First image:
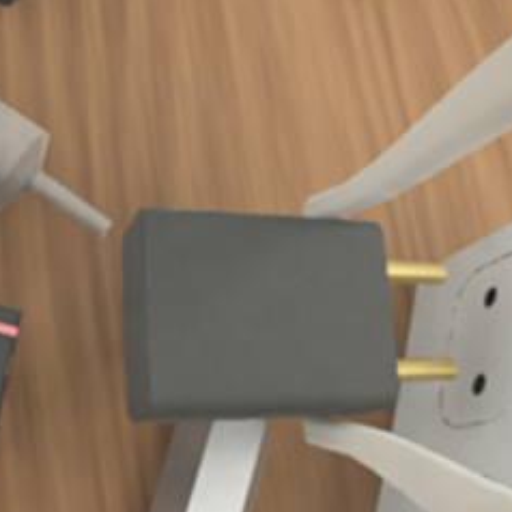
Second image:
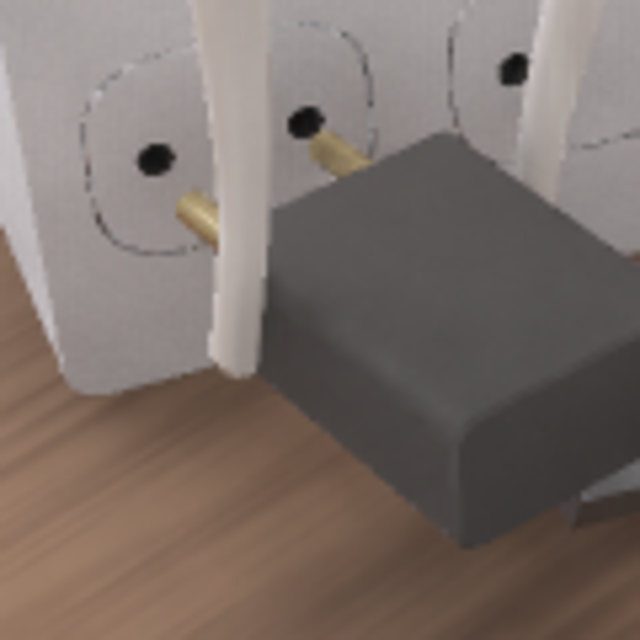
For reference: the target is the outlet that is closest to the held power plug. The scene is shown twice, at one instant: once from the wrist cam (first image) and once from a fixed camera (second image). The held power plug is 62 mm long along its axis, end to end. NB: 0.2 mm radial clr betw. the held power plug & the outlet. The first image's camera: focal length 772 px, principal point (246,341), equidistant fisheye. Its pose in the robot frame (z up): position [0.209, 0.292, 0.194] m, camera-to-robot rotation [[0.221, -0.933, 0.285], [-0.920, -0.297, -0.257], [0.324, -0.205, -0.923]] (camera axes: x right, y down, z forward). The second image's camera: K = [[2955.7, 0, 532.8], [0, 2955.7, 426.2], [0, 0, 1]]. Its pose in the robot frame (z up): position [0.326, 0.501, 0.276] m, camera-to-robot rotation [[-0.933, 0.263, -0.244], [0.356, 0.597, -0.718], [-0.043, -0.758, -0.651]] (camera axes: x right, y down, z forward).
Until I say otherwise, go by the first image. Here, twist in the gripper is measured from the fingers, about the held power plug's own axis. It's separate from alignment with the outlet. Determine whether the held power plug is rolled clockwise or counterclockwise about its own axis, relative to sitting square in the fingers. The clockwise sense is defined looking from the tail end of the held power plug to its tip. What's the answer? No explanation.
counterclockwise
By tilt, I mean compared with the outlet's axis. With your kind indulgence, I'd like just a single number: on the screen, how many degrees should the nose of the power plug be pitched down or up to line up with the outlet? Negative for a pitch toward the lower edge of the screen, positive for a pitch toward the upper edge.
-16°
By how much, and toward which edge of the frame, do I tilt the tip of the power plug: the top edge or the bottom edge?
16° toward the bottom edge
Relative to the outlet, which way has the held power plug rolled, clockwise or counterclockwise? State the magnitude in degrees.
clockwise, 1°
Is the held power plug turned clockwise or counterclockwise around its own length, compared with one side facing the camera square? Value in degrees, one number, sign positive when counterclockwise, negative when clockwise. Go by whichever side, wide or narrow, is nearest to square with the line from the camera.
13
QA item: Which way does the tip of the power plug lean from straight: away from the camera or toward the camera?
The tip leans 7° away from the camera.
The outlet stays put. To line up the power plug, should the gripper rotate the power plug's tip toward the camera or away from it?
Rotate the tip 7° toward the camera.
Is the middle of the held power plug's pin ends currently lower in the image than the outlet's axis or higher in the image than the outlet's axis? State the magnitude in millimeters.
higher, 0.9 mm
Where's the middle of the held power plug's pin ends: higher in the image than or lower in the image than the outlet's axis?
higher
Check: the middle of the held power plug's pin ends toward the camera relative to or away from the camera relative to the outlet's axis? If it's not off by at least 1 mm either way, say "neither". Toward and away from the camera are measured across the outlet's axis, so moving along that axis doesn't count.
toward
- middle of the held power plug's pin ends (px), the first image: (447,321)
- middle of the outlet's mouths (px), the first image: (485,339)
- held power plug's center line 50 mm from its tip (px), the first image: (199,318)
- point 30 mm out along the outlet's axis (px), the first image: (357,292)
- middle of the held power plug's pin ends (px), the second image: (255,174)
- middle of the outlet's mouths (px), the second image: (231,141)
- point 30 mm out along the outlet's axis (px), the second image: (305,279)
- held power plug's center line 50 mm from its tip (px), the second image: (516,376)
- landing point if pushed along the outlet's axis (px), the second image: (229,126)
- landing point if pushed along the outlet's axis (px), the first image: (491,337)
